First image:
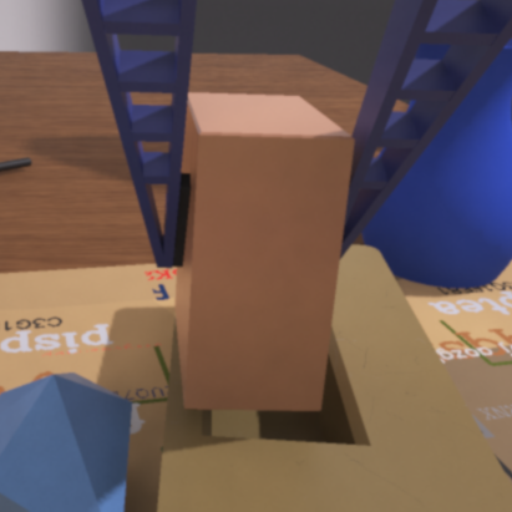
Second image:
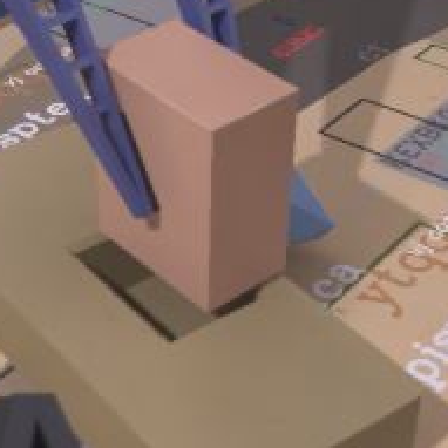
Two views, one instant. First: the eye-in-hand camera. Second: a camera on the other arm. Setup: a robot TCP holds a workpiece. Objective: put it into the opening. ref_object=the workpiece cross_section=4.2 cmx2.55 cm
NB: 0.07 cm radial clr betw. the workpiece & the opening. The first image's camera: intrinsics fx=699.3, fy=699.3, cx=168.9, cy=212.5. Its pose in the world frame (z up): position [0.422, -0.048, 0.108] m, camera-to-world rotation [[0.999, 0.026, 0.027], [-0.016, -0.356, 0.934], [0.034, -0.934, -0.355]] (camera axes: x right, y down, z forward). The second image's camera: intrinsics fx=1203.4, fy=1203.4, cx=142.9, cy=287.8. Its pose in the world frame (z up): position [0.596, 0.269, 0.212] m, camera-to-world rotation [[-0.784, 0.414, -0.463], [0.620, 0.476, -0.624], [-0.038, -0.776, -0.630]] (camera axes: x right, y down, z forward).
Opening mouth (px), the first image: (274, 368)
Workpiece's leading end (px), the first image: (238, 354)
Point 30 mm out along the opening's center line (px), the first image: (287, 239)
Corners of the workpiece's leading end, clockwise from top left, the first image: (176, 309), (278, 311), (317, 411), (186, 409)
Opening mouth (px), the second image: (164, 269)
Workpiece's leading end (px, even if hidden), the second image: (190, 250)
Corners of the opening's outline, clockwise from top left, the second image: (73, 247), (158, 211), (259, 292), (170, 336)
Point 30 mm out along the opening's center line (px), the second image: (160, 170)
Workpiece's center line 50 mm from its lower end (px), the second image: (192, 79)
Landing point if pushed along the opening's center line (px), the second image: (190, 258)
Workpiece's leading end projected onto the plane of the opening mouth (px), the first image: (237, 364)
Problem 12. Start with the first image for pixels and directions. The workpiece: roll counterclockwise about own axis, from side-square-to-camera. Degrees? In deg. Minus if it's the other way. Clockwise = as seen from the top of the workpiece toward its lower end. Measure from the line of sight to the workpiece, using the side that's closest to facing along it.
10
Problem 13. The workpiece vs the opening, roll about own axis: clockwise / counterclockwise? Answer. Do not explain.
Counterclockwise
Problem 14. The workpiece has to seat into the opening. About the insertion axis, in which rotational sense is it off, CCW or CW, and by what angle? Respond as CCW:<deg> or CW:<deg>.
CCW:5
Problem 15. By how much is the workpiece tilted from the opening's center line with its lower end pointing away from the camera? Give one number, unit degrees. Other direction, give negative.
-2
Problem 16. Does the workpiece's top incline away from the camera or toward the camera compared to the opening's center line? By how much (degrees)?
Away, 2°
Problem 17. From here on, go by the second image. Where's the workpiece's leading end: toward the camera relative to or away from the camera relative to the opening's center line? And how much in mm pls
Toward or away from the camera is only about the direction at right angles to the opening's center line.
Away, 4.1 mm
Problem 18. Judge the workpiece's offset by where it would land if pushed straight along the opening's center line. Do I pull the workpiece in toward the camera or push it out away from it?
Pull it in toward the camera, 4.1 mm.
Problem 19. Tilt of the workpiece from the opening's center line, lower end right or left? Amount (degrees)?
Left, 1°
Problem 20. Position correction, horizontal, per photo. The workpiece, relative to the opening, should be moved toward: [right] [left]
Left
